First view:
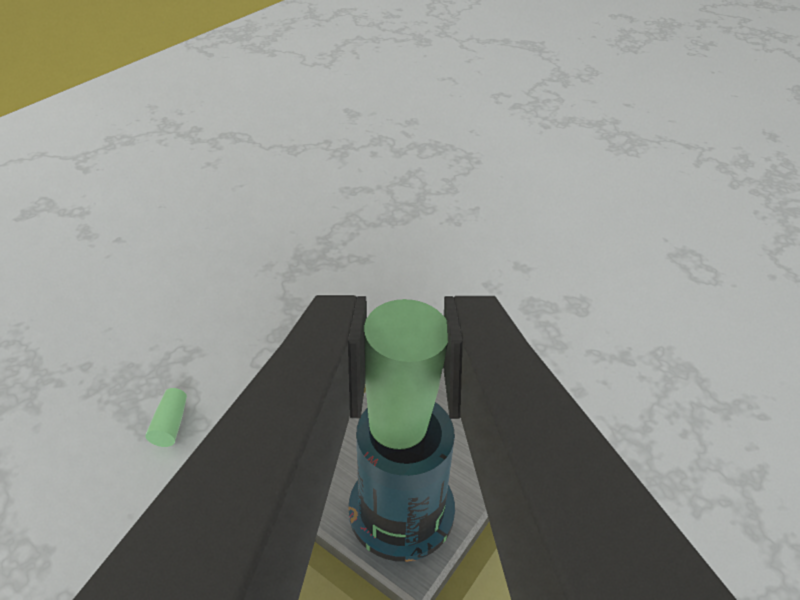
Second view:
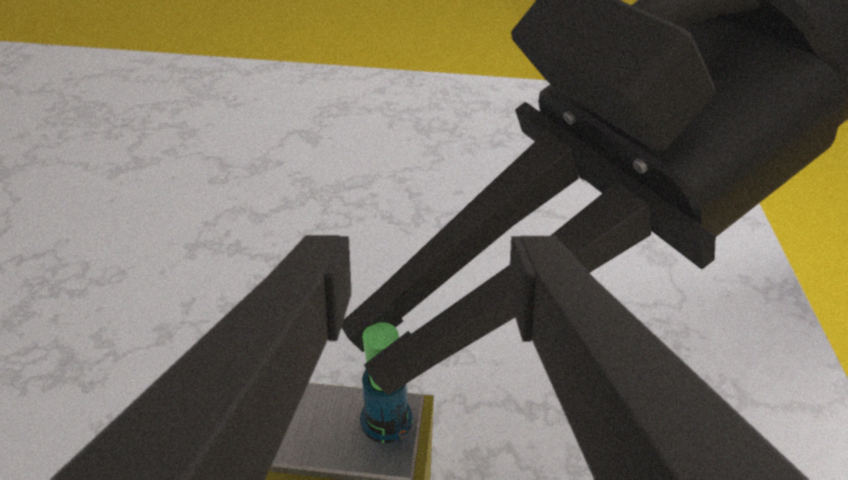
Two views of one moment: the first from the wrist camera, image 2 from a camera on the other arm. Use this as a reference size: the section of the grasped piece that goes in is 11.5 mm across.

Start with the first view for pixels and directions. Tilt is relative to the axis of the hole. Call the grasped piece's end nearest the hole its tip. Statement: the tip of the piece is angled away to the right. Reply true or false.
false
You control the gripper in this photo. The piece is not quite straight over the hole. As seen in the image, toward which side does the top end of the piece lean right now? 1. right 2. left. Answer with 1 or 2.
1
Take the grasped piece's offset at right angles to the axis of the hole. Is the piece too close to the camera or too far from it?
Too far
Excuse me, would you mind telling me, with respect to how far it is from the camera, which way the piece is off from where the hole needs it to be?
Too far from the camera
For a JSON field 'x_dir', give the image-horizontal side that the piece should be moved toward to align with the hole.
right
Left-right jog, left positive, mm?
-1.3 mm
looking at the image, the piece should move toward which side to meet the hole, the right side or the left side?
the right side
